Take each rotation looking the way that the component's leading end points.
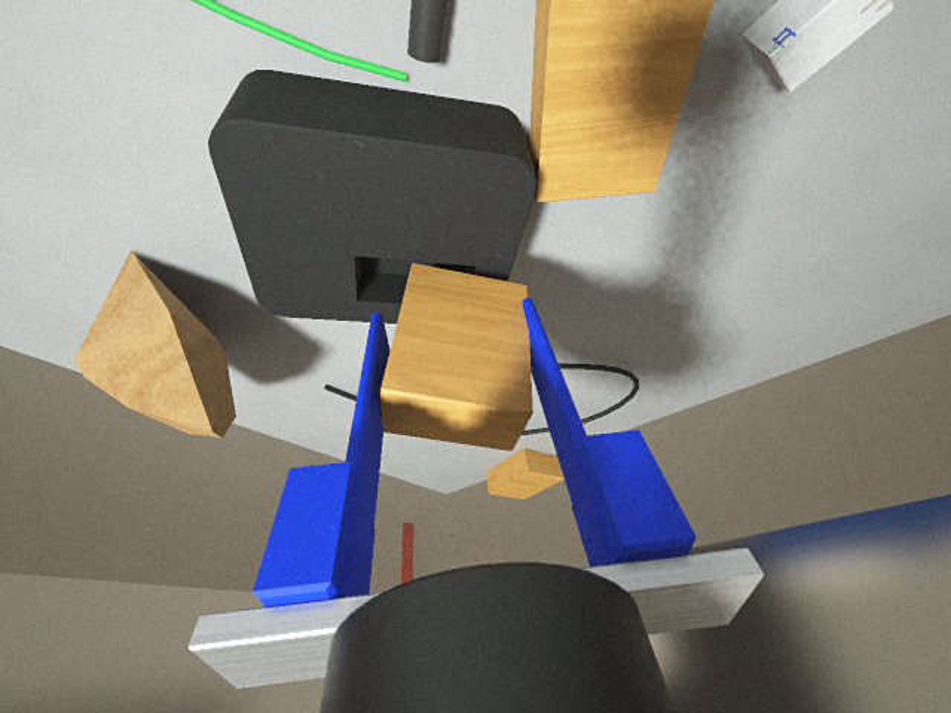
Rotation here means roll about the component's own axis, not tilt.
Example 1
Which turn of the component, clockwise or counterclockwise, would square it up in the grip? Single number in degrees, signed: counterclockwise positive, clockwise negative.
14

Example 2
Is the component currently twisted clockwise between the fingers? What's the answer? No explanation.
yes

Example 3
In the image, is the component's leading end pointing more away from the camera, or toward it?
away
